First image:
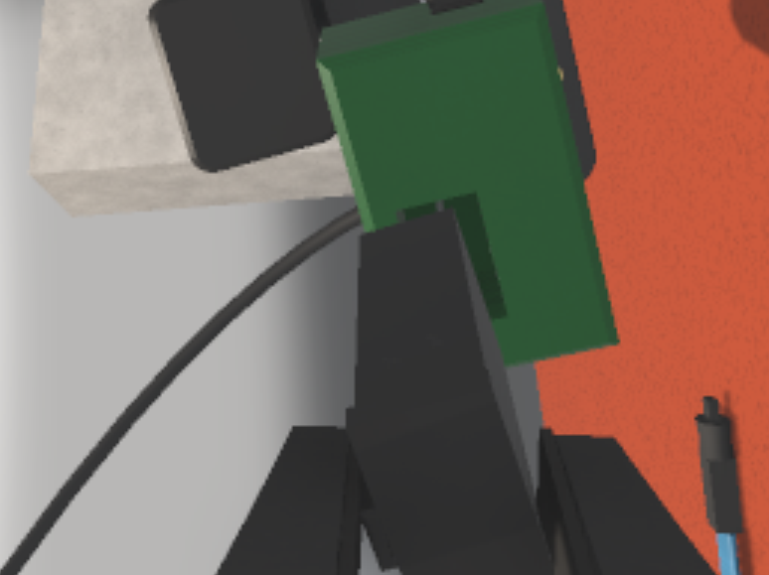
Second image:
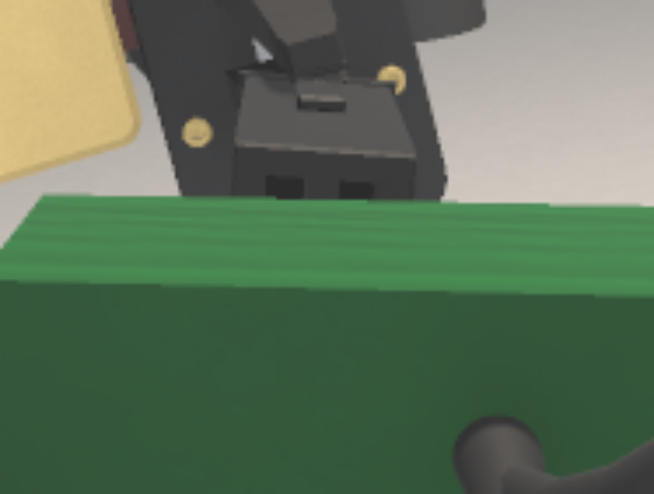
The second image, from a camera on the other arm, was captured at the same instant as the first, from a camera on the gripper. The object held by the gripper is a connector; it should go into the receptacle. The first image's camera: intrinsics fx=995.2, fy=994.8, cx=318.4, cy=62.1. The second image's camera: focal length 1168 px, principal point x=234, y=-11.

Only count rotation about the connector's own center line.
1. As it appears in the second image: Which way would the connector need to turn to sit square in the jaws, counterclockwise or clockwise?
counterclockwise
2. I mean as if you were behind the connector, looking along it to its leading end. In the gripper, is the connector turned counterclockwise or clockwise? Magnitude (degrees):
counterclockwise, 18°
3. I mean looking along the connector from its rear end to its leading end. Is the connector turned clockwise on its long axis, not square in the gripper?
no
